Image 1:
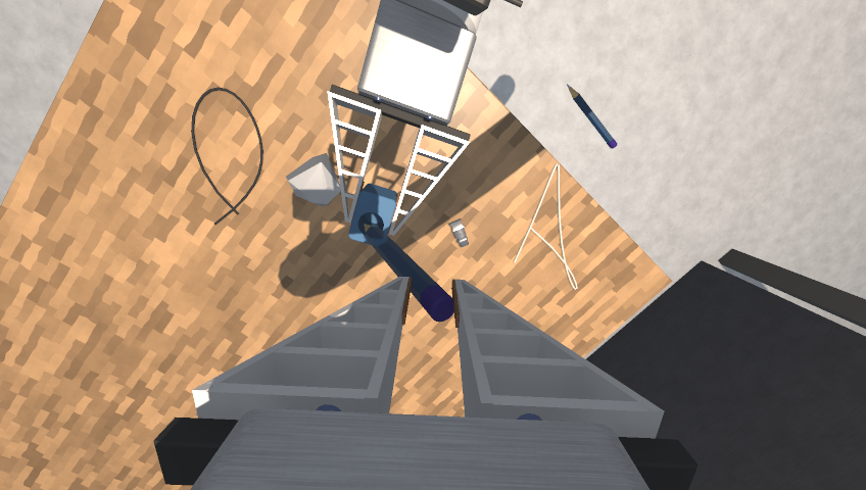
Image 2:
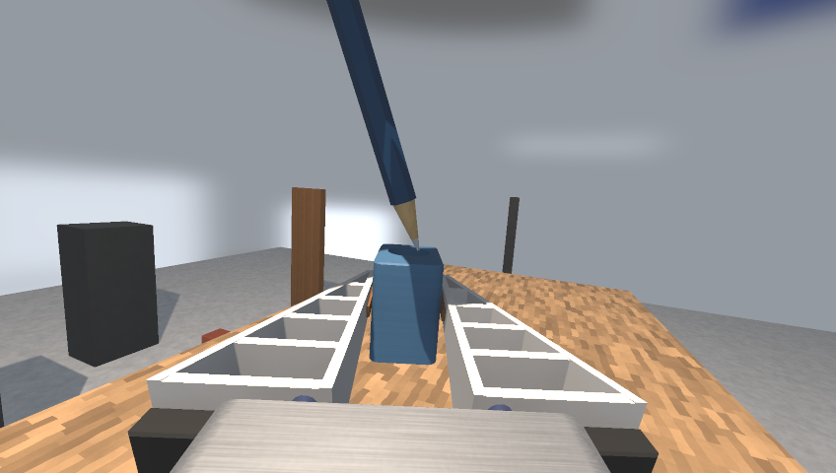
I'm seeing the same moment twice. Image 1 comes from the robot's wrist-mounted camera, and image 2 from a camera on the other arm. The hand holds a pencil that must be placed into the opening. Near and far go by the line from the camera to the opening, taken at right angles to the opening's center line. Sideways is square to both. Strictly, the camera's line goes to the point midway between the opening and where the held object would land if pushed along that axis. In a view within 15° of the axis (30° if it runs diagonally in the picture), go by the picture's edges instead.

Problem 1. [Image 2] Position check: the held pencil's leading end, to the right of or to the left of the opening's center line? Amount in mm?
3.8 mm right
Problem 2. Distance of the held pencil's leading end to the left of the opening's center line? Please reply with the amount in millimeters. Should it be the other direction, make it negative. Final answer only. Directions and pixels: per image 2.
-3.8
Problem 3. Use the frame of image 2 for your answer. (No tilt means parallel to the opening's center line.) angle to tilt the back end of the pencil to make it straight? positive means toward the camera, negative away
-5.0°
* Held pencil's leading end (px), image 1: (364, 224)
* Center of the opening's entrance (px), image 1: (370, 224)
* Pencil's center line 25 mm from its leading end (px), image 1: (375, 235)
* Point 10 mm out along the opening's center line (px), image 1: (369, 228)
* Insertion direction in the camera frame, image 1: [-0.08, -0.32, 0.95]
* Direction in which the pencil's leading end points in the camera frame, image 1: [-0.43, -0.32, 0.84]
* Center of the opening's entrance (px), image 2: (408, 251)
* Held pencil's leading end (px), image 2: (418, 250)
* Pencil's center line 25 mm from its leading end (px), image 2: (400, 191)
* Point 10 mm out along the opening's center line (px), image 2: (410, 227)
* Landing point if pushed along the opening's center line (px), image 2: (418, 251)
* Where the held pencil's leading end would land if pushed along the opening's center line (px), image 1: (364, 224)
